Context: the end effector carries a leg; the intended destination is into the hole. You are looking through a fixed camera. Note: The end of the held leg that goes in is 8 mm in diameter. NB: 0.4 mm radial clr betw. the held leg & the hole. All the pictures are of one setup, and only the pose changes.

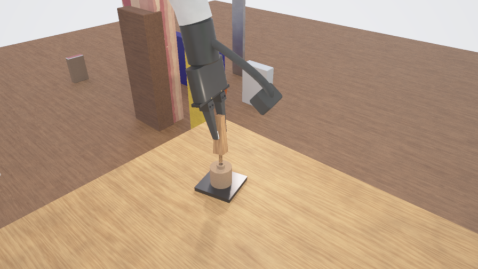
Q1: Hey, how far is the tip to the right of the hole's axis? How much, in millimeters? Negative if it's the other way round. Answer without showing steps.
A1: -0.3
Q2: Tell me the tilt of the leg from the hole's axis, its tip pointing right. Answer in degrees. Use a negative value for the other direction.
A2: -1
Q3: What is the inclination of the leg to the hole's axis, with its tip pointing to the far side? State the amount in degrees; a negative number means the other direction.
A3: -12

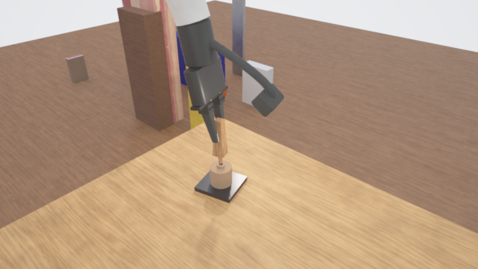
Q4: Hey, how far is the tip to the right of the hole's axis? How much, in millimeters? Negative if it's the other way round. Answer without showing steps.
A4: -0.7
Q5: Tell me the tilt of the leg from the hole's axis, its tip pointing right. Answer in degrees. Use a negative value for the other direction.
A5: 0
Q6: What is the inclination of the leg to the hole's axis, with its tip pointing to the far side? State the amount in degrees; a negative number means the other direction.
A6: 0

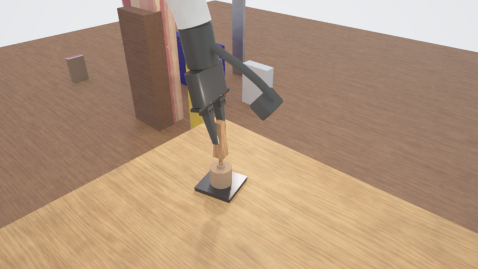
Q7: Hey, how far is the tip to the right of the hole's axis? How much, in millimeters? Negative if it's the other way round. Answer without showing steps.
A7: 0.0
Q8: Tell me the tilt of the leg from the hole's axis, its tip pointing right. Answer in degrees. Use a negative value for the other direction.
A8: 0
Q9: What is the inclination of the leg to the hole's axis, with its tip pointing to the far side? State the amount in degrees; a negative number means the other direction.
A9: 0

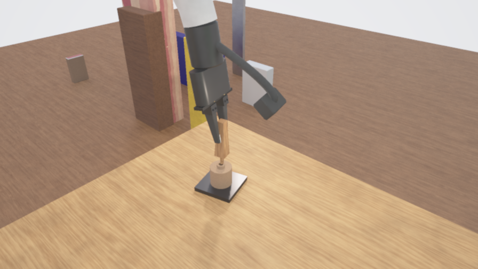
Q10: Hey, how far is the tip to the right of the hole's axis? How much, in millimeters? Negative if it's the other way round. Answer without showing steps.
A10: 2.1
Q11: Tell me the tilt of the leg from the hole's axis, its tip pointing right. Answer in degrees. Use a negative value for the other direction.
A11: -2
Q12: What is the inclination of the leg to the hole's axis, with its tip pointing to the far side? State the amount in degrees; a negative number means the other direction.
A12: 0

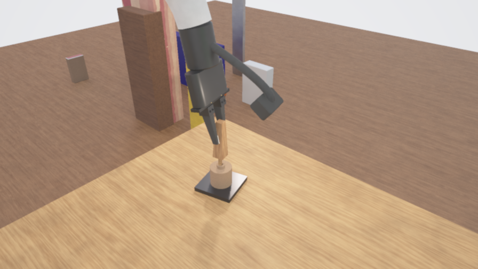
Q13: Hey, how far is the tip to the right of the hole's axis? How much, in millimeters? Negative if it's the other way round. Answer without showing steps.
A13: -1.4
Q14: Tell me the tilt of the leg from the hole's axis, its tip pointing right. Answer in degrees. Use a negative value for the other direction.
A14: -2
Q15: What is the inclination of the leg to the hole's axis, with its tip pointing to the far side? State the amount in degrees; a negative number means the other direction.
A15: -2

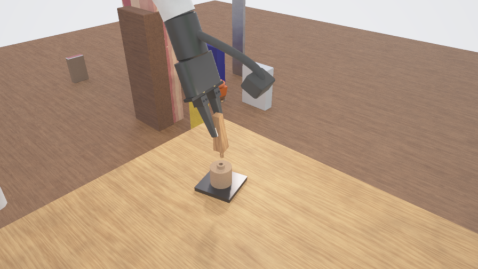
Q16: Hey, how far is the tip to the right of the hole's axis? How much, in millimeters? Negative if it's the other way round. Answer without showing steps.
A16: 2.8
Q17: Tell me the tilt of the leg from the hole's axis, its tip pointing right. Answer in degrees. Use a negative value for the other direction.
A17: 4
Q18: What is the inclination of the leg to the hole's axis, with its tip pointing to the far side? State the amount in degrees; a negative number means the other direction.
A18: 2

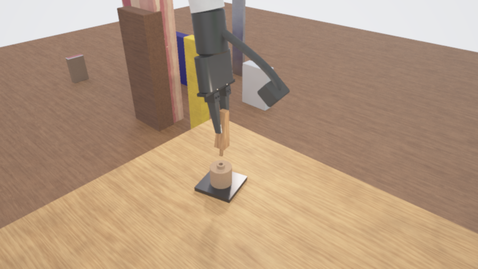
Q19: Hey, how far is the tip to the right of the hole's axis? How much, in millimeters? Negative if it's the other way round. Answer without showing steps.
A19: 1.2
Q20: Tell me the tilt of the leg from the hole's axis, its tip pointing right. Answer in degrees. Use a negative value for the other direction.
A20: -4
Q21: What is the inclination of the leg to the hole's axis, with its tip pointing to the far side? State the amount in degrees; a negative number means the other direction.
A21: -4

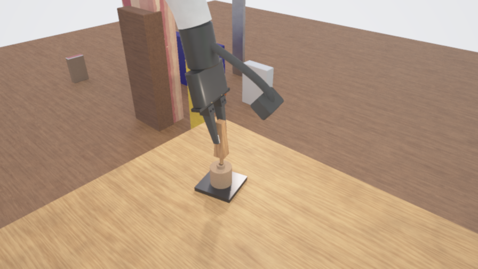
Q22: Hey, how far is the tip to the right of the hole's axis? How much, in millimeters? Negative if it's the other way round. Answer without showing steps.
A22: 1.7
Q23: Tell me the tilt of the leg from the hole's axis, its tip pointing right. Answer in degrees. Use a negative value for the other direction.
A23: 0
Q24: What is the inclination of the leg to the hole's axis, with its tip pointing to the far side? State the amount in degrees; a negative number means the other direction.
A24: 0
